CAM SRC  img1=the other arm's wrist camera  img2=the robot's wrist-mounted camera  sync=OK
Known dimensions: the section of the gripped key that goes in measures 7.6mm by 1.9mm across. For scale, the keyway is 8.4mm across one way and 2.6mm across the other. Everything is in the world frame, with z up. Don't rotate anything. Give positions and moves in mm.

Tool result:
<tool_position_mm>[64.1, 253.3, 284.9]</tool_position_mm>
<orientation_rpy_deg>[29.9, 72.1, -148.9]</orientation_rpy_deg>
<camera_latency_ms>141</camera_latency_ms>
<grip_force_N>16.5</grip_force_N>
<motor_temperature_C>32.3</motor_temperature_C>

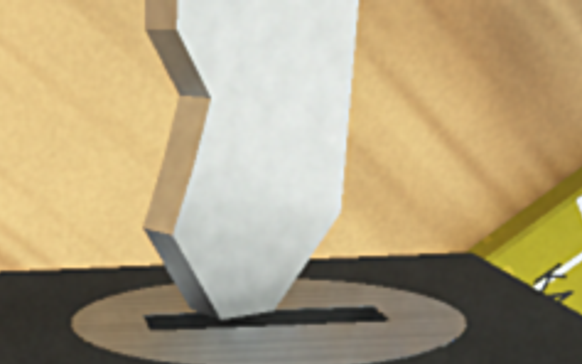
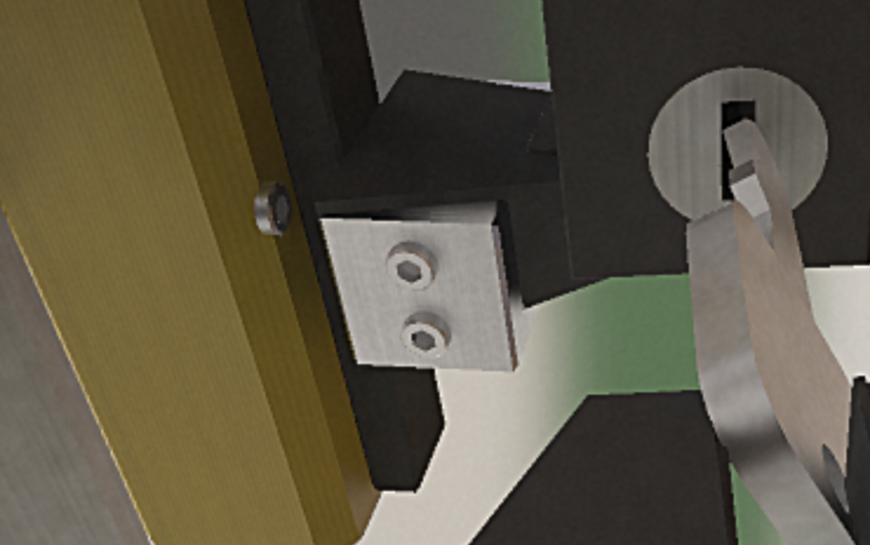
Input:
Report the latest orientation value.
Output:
[29.9, 72.1, -148.9]
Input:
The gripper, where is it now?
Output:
[64.1, 253.3, 284.9]
